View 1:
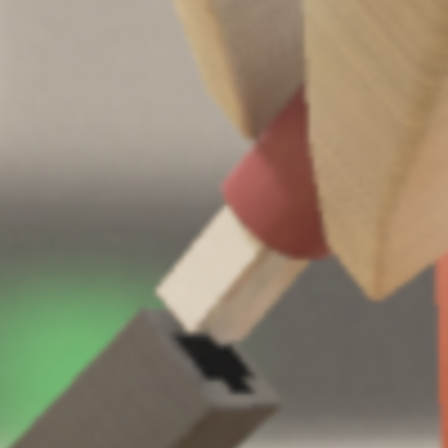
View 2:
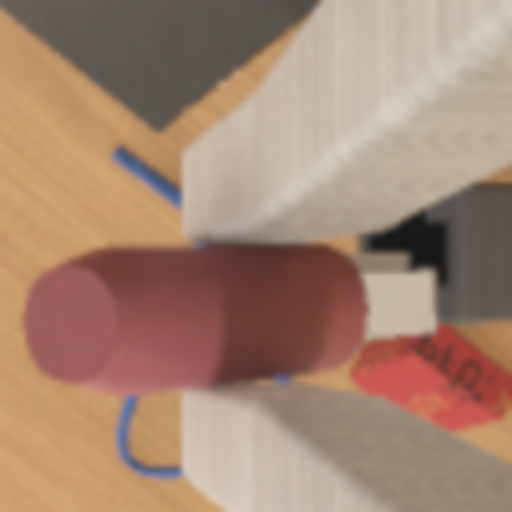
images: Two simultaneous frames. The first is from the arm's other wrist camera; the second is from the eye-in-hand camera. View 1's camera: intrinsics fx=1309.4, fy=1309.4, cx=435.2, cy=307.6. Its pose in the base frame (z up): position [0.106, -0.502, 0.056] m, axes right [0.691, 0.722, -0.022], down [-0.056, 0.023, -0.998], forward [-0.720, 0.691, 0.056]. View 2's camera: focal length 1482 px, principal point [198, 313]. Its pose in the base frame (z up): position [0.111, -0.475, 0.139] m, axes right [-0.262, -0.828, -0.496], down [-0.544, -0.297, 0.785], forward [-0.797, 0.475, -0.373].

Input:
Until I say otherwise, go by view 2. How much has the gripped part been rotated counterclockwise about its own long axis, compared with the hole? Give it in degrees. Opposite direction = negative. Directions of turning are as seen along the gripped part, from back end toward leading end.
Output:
2

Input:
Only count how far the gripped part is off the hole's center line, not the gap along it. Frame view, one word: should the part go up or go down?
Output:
up

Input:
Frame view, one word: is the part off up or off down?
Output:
down

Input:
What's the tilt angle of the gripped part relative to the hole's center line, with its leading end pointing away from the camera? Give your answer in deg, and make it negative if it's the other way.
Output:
8

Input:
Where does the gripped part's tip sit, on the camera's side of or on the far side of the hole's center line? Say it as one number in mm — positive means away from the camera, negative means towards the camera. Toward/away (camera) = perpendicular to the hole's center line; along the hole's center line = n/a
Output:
0

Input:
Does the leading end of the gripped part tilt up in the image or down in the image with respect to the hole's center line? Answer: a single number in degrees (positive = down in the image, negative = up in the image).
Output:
0
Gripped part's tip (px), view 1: [201, 308]
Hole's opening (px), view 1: [215, 356]
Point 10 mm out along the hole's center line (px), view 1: [271, 299]
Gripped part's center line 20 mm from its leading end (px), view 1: [301, 190]
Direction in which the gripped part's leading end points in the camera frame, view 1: [-0.64, 0.68, 0.36]
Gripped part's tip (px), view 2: [391, 302]
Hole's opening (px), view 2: [406, 252]
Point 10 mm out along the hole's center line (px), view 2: [343, 253]
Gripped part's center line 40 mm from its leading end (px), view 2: [142, 319]
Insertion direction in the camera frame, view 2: [0.77, -0.04, 0.63]
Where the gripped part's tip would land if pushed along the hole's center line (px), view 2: [406, 301]
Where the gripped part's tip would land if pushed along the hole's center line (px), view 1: [188, 322]
